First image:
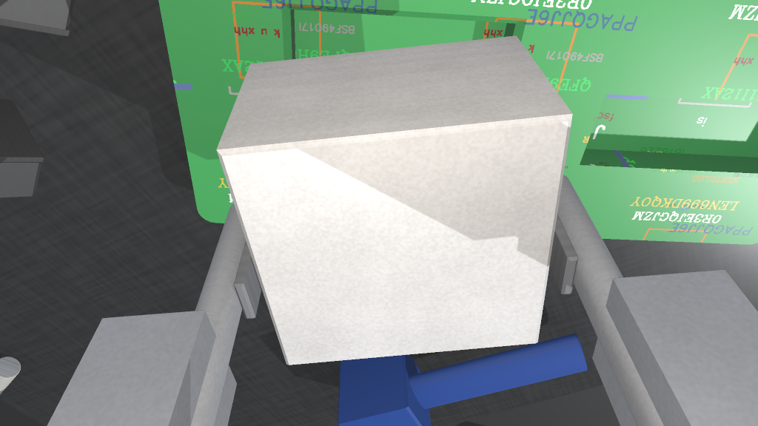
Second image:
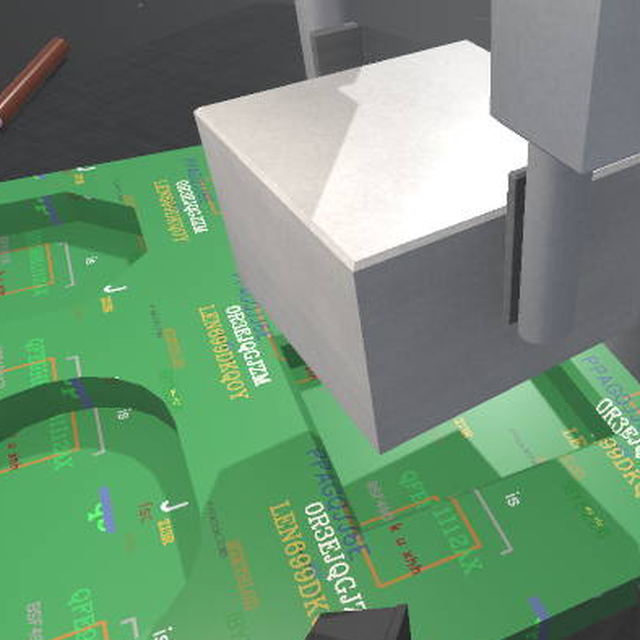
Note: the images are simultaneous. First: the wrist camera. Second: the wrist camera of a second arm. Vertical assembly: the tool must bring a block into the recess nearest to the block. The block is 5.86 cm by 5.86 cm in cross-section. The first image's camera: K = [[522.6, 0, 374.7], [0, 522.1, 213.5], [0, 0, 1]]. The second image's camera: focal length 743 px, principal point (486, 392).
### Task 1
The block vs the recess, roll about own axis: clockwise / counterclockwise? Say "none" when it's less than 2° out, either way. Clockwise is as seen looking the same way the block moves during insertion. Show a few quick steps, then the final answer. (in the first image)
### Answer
Across its leading end, its midline runs from (281, 171) to (503, 149)
Matched to the recess, that would run from (279, 156) to (501, 164)
So it's rolled about 9° counterclockwise
=> counterclockwise

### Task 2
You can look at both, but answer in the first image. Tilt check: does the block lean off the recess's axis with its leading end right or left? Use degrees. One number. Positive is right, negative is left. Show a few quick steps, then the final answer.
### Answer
Leading end at (392, 160)
30 mm back along its center line: (400, 236)
If it were straight, that would be at (397, 238)
The difference has a component of 3.0 px right
At about 4.76 px/mm, that's 3.0 / 4.76 = 0.6 mm
Its back end leans asin(0.6 / 30) = 1° that way, so its leading end points left
=> -1

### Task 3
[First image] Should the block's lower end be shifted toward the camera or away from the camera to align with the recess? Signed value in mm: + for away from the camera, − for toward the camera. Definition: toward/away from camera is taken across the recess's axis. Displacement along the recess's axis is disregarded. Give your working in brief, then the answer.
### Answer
The first image: leading end at (392, 160), recess at (394, 121)
The second image: leading end at (433, 306), recess at (439, 382)
Let g be the gap along the axis, d the offset away from the first image's camera, and s the offset to the right in the first image
s ≈ -1.6 mm
In the first image it looks 9.9 mm out along the axis: 0.48 g + 0.88 d + 0.01 s = 9.9
In the second image it looks 15.7 mm out along the axis: 0.71 g + 0.37 d + 0.59 s = 15.7
Solving: g = 24.5 mm, d = -2.1 mm
=> 2.1

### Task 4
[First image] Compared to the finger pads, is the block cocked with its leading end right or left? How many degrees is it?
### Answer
1° left

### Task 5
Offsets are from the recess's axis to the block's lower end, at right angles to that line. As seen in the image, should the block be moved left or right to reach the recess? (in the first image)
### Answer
Right

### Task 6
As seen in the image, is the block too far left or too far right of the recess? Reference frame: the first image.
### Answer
Too far left

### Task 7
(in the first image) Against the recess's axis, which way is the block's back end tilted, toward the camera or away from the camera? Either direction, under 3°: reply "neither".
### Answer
neither
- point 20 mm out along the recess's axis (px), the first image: (397, 157)
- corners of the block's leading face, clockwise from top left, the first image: (255, 65), (511, 38), (498, 234), (301, 253)
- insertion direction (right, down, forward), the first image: [-0.02, -0.62, 0.78]
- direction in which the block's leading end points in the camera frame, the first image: [-0.04, -0.61, 0.79]
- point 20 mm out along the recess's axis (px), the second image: (437, 315)
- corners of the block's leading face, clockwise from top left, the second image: (247, 286), (468, 204), (630, 327), (382, 453)
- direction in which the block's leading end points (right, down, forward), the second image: [-0.01, 0.71, 0.71]
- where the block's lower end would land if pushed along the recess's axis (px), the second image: (435, 389)
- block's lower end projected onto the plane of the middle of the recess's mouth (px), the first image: (388, 115)
